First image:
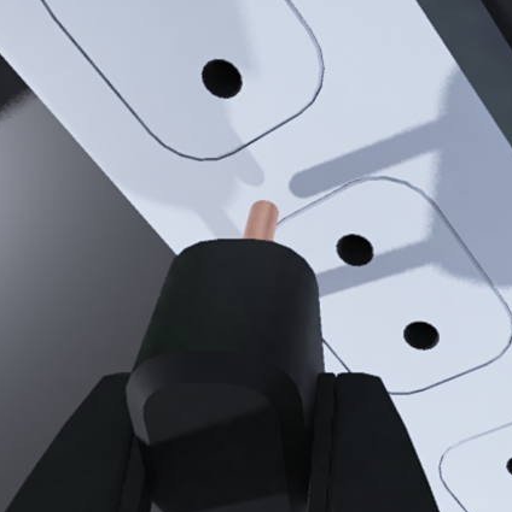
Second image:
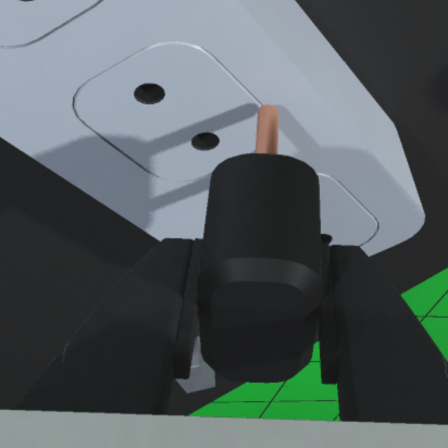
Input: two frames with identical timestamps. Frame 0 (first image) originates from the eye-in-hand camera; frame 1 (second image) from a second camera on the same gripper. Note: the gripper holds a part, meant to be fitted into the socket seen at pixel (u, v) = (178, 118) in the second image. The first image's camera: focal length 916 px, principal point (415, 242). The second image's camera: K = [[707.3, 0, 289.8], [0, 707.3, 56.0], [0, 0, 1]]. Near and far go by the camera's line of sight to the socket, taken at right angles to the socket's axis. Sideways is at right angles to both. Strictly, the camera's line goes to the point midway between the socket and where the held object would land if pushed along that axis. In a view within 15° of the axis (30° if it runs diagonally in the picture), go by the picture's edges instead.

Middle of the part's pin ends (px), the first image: (270, 260)
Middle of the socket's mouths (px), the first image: (388, 294)
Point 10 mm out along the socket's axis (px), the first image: (377, 332)
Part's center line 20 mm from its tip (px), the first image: (252, 346)
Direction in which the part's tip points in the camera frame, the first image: [0.00, -0.58, 0.81]
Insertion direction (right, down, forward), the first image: [0.16, -0.53, 0.83]
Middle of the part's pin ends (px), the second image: (266, 142)
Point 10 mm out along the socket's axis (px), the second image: (180, 156)
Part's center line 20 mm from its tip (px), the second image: (263, 218)
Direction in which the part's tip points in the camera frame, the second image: [0.01, -0.64, 0.77]
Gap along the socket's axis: 2.8 mm
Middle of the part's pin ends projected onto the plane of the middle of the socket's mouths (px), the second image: (265, 132)
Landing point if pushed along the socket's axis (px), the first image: (275, 251)
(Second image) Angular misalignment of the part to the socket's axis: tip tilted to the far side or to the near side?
Far side
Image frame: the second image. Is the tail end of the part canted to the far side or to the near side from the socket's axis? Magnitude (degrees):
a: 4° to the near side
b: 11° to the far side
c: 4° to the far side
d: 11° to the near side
a
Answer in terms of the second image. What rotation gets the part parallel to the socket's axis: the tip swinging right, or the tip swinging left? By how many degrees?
9° left
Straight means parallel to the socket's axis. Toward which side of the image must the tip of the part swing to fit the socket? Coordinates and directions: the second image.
Left
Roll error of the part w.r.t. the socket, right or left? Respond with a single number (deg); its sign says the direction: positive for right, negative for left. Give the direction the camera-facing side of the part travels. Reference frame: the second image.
34
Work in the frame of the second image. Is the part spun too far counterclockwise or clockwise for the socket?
Clockwise
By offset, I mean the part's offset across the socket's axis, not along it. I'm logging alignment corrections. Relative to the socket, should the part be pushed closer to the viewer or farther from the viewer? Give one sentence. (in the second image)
It should be pushed closer to the viewer.
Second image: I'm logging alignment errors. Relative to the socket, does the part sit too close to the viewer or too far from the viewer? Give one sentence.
It sits too far from the viewer.
